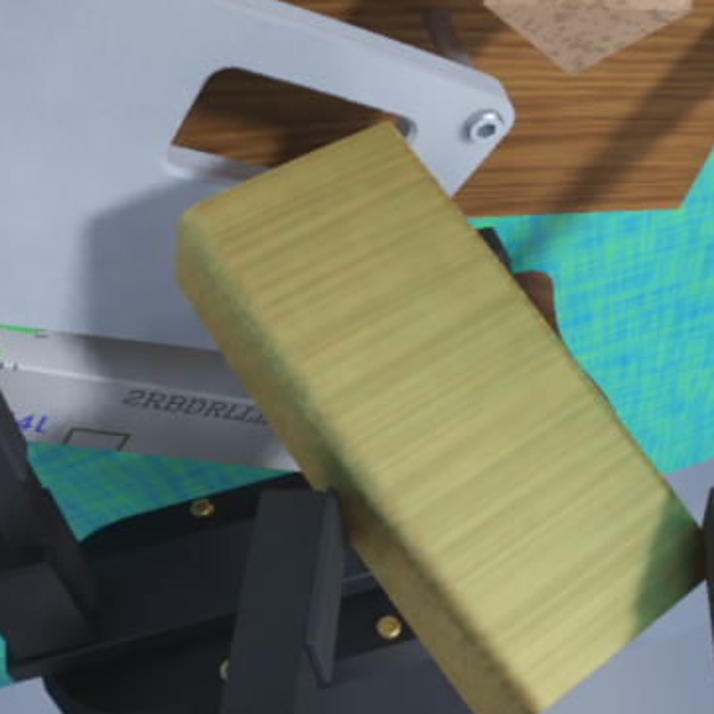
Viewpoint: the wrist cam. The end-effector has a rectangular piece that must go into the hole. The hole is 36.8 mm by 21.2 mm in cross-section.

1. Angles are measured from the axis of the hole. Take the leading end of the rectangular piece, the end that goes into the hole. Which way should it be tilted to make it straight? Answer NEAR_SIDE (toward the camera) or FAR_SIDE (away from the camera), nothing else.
FAR_SIDE
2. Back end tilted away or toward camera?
away
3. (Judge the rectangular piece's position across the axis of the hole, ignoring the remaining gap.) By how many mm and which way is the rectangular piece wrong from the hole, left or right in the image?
3.3 mm left
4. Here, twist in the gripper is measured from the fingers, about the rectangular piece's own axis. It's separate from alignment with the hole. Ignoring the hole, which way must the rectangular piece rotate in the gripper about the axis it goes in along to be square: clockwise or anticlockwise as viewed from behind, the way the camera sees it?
anticlockwise
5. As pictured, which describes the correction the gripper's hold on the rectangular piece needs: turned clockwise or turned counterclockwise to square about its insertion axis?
It needs to be turned counterclockwise.
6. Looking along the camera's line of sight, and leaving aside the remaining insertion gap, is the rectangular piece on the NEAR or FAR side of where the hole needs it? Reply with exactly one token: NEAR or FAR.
NEAR
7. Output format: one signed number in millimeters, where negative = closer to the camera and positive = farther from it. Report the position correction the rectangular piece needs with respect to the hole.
4.4
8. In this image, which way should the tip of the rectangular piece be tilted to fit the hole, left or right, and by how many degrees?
Right, 19 degrees
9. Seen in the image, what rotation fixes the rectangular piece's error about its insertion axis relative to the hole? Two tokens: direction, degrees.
clockwise 25
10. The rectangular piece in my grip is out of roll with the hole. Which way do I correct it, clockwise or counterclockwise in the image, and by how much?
Clockwise, by 25°.
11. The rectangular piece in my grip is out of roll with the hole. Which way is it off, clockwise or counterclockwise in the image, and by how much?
Counterclockwise, by 25°.
